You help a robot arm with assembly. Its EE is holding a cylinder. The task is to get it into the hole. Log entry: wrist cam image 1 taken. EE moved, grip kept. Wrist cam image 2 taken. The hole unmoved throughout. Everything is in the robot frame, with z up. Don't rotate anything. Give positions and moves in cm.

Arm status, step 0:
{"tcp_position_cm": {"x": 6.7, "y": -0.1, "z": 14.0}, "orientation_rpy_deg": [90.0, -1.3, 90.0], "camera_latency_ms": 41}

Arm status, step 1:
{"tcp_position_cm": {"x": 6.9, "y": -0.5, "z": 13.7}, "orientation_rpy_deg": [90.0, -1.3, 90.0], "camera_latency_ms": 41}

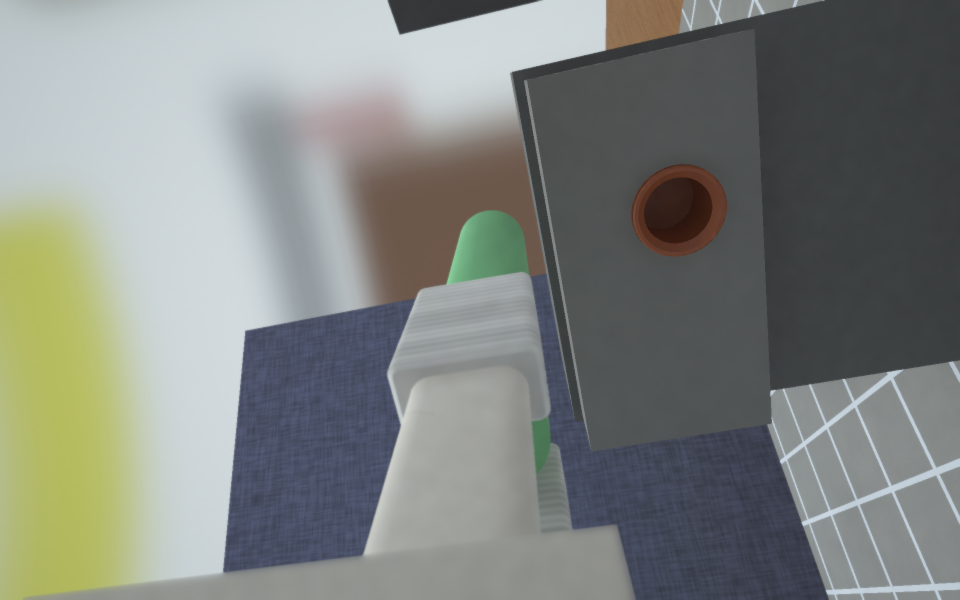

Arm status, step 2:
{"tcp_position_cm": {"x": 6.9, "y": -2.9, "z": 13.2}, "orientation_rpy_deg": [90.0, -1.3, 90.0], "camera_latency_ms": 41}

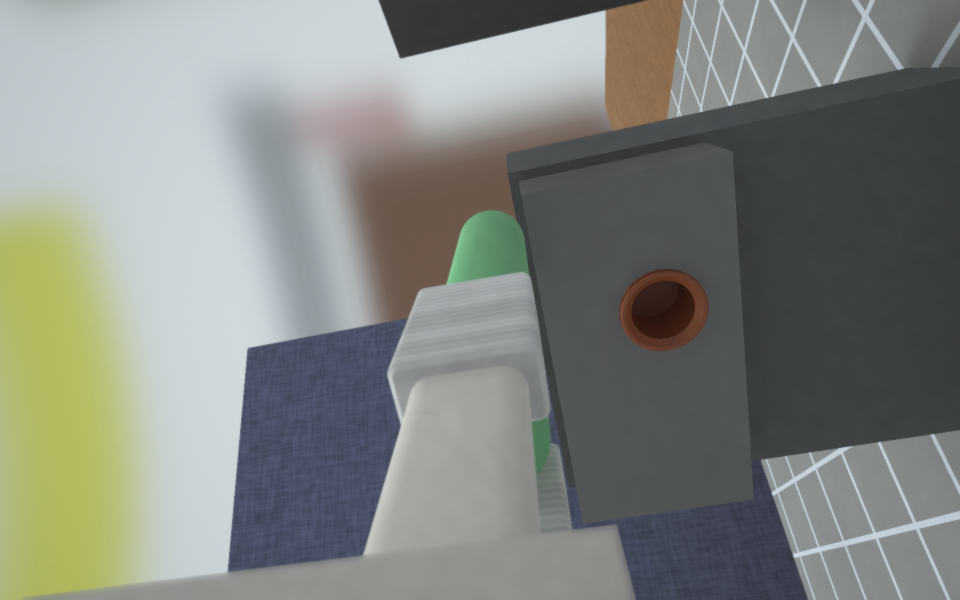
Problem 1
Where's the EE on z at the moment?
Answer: 13.2 cm

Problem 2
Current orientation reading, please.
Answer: [90.0, -1.3, 90.0]

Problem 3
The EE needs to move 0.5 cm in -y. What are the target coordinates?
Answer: {"x": 6.9, "y": -3.4, "z": 13.2}

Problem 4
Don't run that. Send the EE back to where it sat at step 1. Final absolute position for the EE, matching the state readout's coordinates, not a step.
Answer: {"x": 6.9, "y": -0.5, "z": 13.7}
